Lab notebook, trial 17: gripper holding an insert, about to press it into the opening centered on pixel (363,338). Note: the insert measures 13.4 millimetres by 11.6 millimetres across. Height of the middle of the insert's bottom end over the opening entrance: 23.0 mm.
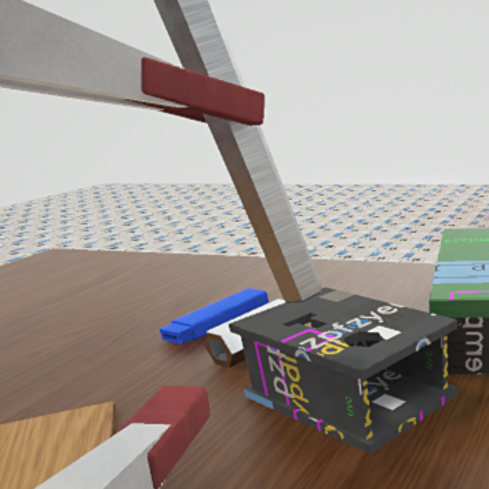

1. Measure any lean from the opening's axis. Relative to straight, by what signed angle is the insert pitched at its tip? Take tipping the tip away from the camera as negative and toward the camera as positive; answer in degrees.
-3.7°

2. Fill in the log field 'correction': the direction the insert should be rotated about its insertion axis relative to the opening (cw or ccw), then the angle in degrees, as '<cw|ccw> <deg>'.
ccw 13.5

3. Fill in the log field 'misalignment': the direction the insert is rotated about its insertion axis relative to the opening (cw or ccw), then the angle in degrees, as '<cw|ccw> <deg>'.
cw 13.5

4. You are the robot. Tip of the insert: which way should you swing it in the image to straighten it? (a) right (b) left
b

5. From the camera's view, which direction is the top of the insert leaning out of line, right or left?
Left

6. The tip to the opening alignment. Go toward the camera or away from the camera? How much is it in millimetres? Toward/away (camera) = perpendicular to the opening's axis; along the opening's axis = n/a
away, 14.3 mm

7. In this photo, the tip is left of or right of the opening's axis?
left

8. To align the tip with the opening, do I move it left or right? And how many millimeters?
right, 17.7 mm

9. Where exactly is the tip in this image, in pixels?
(304, 294)

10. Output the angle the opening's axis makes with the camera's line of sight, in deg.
67.2 deg

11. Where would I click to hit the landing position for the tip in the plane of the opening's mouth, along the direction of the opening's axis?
(314, 361)

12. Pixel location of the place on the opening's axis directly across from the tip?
(357, 275)
